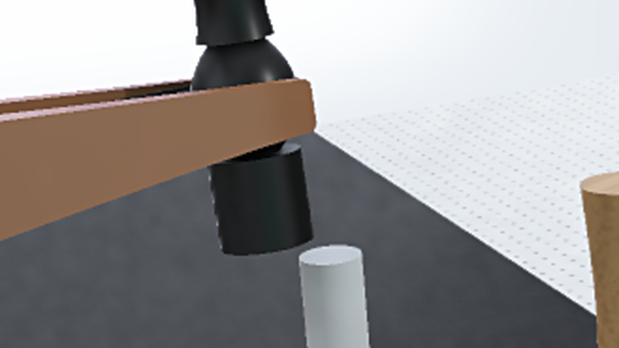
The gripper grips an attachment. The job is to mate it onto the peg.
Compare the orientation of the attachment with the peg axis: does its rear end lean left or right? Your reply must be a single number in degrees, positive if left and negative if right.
3
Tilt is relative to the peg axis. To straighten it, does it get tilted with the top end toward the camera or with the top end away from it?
Top toward
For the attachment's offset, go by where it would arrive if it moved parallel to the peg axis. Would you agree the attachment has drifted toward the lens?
Yes
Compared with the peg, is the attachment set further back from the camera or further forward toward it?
Further forward
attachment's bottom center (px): (267, 244)
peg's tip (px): (330, 255)
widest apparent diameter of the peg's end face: 63 px
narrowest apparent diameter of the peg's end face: 19 px
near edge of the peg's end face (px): (331, 264)
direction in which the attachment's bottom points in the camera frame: [0.14, 0.94, 0.32]
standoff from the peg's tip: 7.9 mm
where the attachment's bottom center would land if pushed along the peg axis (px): (271, 278)
